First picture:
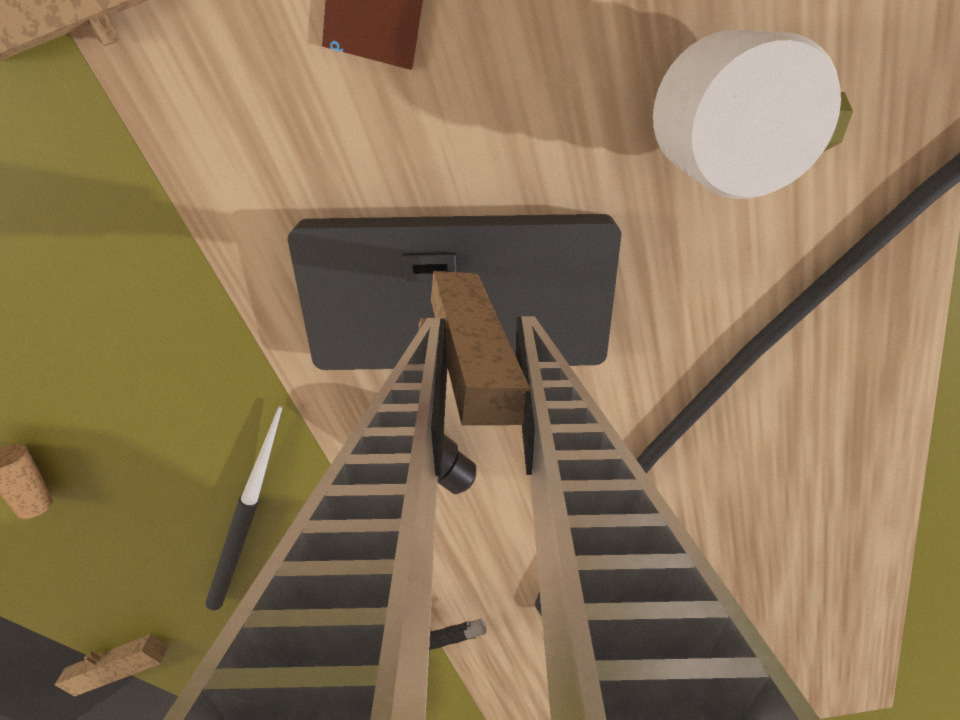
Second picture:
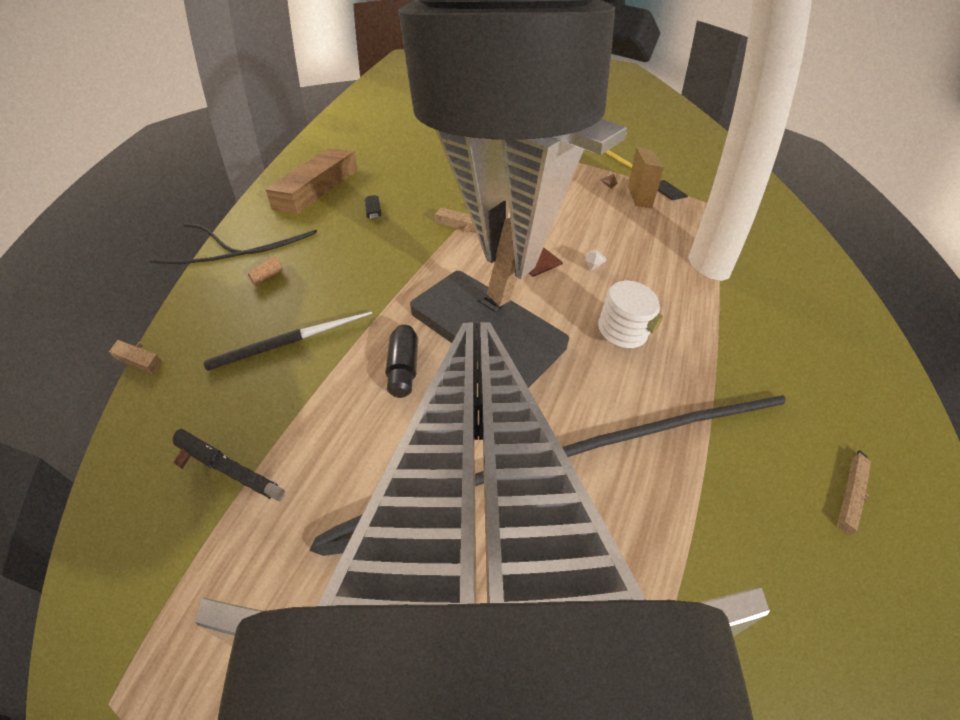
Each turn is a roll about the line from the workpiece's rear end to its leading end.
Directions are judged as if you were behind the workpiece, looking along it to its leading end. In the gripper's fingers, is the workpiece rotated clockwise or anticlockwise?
clockwise
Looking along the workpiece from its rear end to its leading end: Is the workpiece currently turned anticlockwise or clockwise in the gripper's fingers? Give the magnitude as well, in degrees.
clockwise, 8 deg
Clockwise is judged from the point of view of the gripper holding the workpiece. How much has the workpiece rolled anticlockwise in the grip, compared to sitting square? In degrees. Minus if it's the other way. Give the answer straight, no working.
-8
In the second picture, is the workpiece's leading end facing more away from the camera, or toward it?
away
